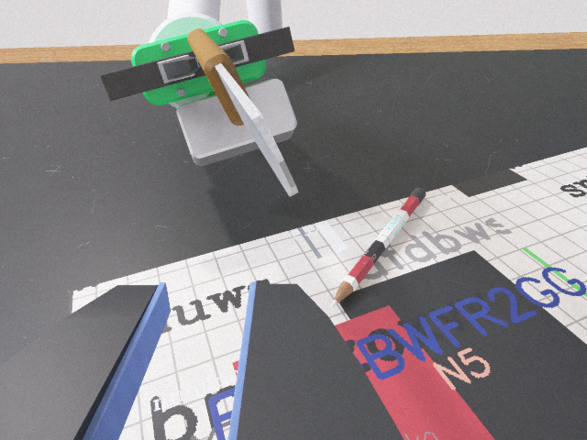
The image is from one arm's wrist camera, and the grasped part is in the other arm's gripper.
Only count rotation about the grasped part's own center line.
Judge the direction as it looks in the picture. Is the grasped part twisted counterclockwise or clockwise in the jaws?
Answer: Counterclockwise
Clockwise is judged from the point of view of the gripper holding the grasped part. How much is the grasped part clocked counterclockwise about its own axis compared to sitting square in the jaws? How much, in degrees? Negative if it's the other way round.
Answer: -11.7
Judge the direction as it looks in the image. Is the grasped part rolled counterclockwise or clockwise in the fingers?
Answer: Counterclockwise
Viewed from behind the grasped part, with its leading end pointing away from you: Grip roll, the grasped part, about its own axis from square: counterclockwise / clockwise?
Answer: Clockwise
